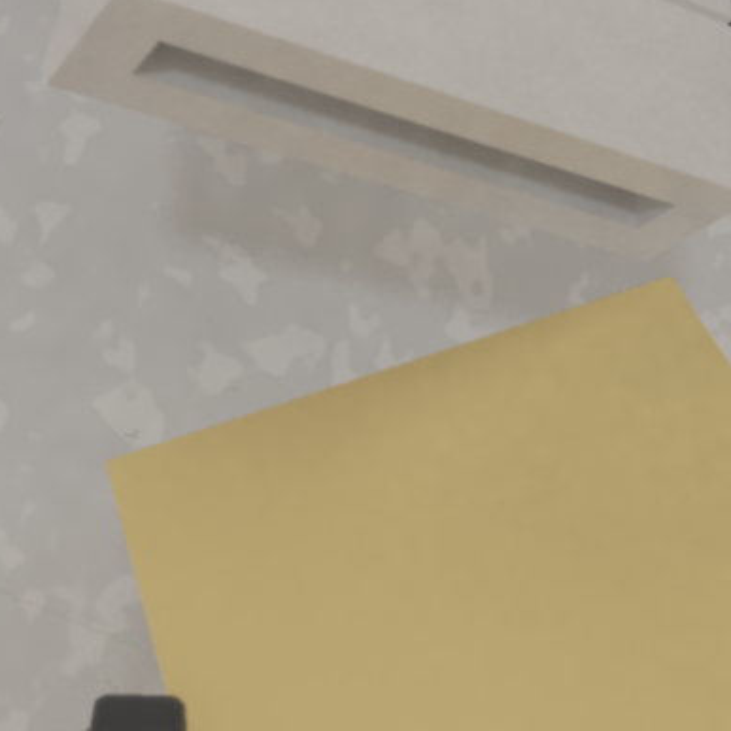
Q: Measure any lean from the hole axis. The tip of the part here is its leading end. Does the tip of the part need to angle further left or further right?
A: Further right
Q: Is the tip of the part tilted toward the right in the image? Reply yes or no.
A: no
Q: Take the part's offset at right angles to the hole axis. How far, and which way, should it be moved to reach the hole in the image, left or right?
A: 2 mm right
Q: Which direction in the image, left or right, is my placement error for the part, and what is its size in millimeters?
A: Left, 2 mm
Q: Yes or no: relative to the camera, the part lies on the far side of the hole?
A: Yes
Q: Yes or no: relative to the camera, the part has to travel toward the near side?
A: Yes
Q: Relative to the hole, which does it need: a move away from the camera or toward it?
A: toward
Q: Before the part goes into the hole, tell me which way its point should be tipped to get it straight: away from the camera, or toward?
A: Toward
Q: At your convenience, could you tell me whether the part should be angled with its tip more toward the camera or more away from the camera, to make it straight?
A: Toward
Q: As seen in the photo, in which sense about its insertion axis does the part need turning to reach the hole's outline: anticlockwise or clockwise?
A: clockwise
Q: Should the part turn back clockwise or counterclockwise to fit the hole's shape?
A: clockwise
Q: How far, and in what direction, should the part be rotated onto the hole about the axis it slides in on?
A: 28 degrees clockwise
